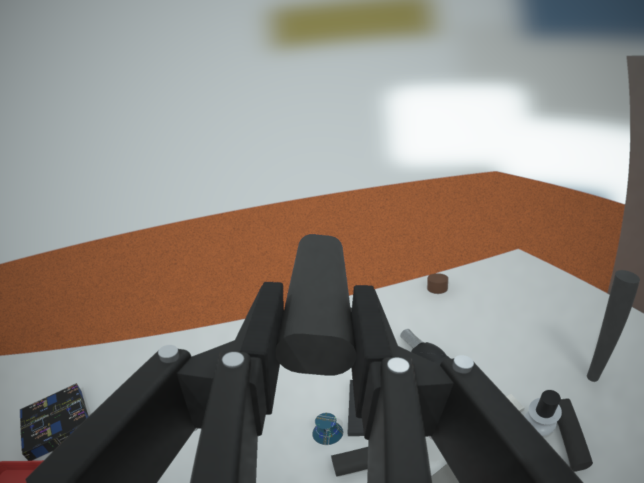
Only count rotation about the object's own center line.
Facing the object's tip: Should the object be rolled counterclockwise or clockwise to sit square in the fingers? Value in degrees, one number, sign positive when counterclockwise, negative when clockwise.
-4
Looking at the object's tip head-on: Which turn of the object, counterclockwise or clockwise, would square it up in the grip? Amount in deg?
4° clockwise
